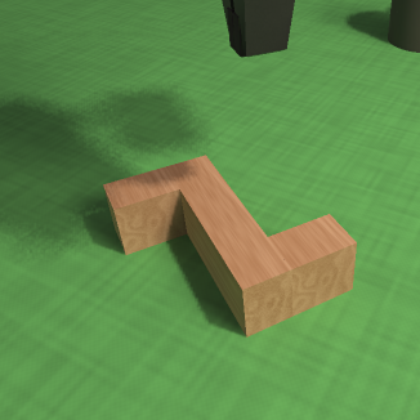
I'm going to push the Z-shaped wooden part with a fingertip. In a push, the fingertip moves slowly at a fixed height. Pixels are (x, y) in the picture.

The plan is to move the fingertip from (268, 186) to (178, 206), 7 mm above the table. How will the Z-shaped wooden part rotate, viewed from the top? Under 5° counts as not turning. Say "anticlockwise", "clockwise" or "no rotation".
anticlockwise
